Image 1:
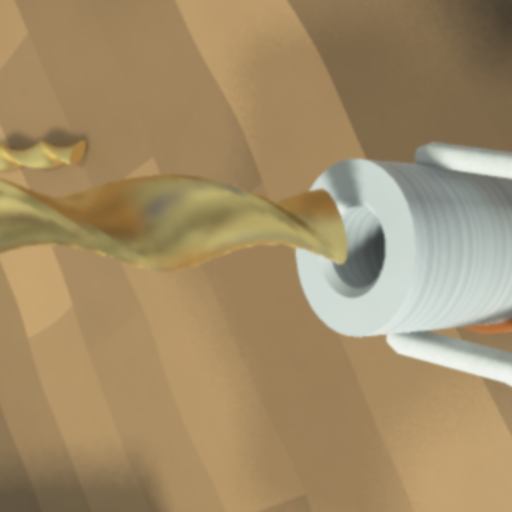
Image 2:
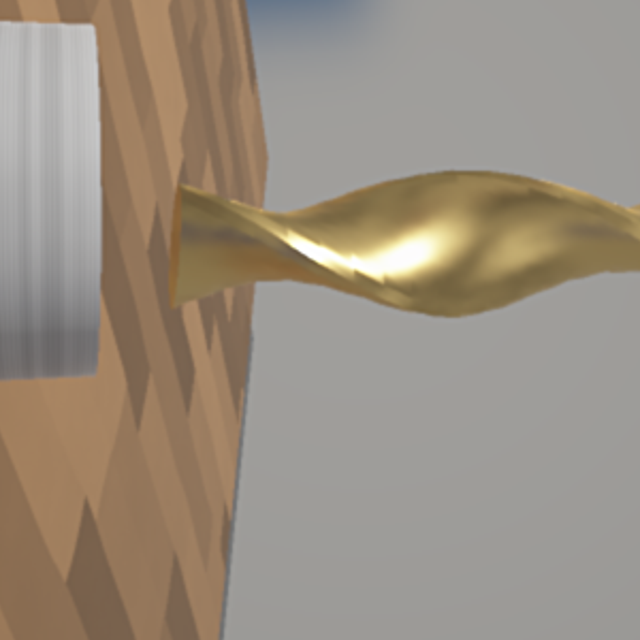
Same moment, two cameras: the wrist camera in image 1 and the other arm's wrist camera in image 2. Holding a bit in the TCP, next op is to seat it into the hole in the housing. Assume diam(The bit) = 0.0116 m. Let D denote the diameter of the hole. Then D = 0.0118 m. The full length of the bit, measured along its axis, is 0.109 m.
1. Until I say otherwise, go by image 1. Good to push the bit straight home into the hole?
No. Shift the bit 3.0 mm down in the image and 2.4 mm away from the camera. Then guide it straight in.
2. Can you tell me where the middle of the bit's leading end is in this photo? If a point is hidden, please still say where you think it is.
(330, 225)
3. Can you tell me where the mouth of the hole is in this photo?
(350, 247)
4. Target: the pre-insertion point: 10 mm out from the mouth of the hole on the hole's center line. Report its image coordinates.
(294, 247)
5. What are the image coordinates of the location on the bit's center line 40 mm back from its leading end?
(40, 220)
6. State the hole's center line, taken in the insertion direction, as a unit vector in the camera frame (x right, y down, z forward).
[0.82, 0.01, 0.57]
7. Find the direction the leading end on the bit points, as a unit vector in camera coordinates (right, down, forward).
[0.83, 0.01, 0.56]
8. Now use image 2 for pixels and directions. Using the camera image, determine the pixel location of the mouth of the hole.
(93, 201)
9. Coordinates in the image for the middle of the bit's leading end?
(174, 248)
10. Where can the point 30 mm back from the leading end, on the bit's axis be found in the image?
(551, 242)
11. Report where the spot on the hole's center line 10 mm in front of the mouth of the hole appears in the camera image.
(230, 200)
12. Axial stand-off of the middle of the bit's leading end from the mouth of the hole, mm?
5.7 mm
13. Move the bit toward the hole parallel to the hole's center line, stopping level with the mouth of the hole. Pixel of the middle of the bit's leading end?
(94, 249)
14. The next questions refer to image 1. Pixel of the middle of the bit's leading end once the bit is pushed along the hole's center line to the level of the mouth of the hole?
(361, 226)
